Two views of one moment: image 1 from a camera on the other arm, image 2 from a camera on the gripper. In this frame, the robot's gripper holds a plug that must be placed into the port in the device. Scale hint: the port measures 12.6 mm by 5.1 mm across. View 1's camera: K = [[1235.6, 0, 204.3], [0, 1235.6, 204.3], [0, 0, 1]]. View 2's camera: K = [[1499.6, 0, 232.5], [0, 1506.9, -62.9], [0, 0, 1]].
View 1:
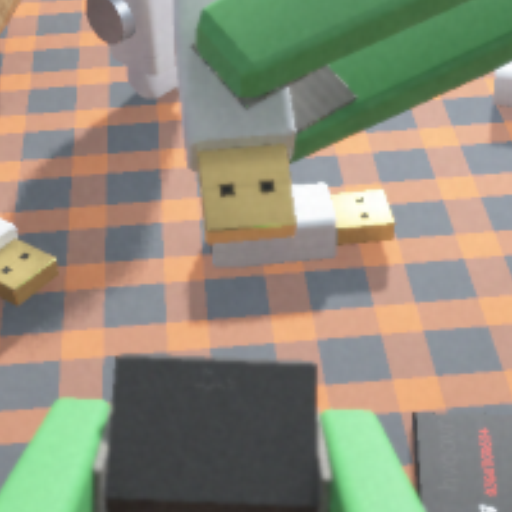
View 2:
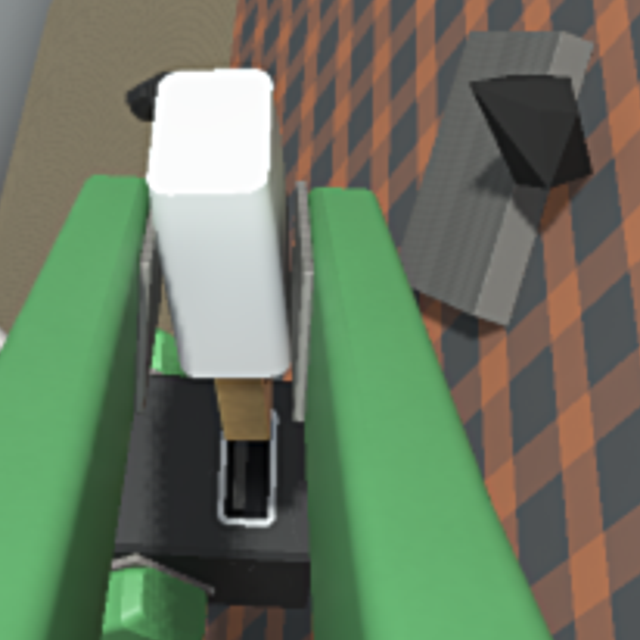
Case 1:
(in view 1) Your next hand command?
Tilt the plug's tail end 8° to the right and 8° away from the viewer, pivoting on its tip. Shift the plug 3.8 mm to the left and 0.7 mm away from the viewer. Then guide it straight in.

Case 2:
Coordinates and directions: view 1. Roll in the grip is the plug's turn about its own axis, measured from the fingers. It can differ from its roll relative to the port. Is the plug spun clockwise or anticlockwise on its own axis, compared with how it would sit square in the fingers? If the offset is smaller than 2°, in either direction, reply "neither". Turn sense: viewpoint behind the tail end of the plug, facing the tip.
neither

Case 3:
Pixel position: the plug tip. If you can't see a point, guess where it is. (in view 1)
(251, 234)

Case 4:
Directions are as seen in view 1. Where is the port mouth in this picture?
(215, 433)

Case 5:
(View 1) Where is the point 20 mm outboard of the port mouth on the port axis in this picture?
(220, 287)

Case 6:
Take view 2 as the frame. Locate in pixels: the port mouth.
(248, 464)

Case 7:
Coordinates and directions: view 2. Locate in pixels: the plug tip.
(249, 387)

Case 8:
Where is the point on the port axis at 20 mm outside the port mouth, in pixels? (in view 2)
(255, 386)

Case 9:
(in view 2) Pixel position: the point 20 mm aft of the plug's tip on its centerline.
(230, 260)

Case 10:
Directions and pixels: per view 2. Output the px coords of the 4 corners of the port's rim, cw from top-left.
(228, 410), (271, 413), (268, 520), (223, 518)

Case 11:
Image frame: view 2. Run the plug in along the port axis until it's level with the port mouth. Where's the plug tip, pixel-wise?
(240, 496)

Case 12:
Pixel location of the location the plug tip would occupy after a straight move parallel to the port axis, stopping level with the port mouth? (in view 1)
(247, 432)

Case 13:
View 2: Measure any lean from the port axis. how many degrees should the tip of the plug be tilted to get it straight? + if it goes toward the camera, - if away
-8°
